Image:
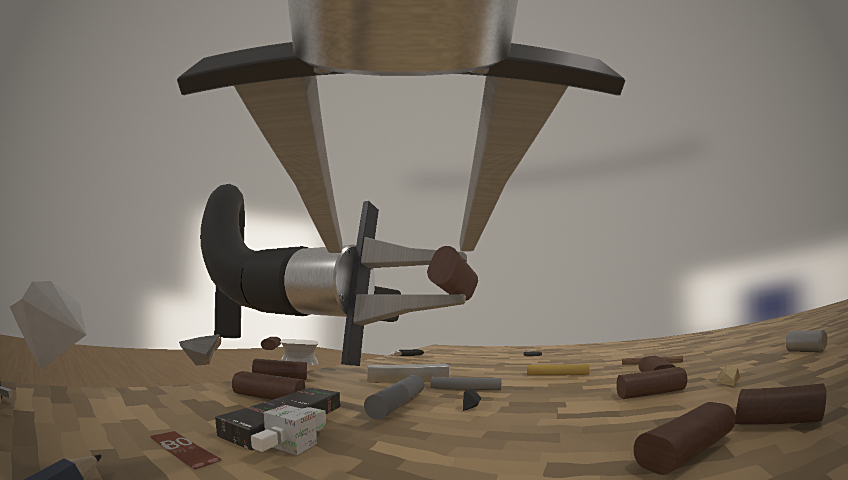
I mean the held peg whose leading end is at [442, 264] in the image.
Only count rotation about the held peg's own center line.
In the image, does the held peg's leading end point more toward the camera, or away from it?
Toward
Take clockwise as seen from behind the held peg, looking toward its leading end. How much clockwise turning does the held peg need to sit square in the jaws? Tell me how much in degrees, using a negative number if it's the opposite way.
21
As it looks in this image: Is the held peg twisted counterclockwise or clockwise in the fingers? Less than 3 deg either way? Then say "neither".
Clockwise
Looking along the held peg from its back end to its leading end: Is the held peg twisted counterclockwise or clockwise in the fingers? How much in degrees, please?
Counterclockwise, 21 deg
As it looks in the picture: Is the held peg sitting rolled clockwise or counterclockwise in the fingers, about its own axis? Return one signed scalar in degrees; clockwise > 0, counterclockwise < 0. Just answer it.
21
